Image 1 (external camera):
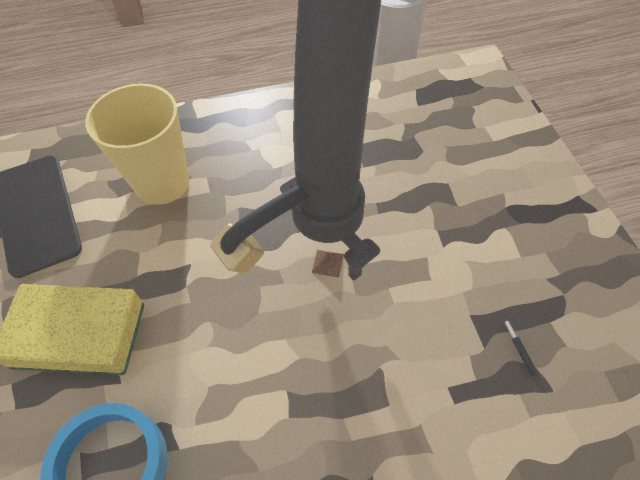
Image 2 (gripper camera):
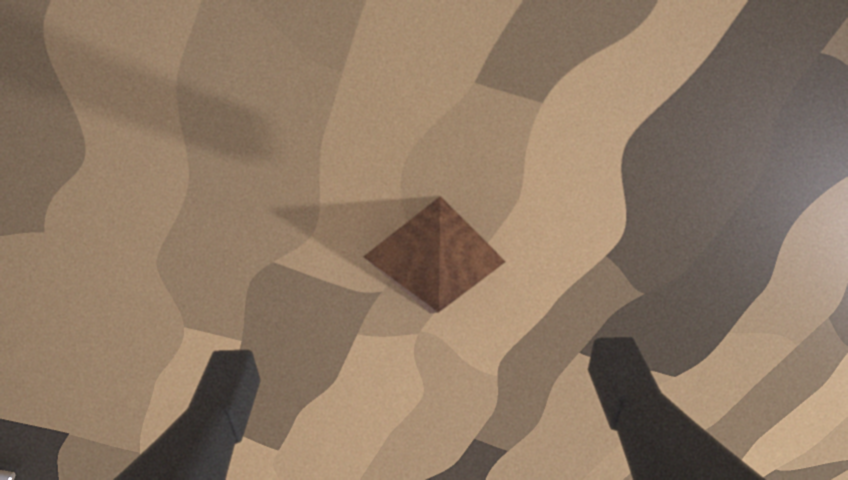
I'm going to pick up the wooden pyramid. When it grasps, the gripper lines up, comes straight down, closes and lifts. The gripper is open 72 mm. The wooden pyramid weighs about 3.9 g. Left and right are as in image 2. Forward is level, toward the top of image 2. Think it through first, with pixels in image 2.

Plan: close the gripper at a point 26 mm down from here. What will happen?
Open fingertips: [282, 289] and [560, 280]
Their height above the table: 15 mm
Way in: clear.
The fingers overlap it by 7 mm from their tips.
They meet a corner or a slope.
That's too steep for friction to hold.
Answer: It slips out of the fingers as they lift.
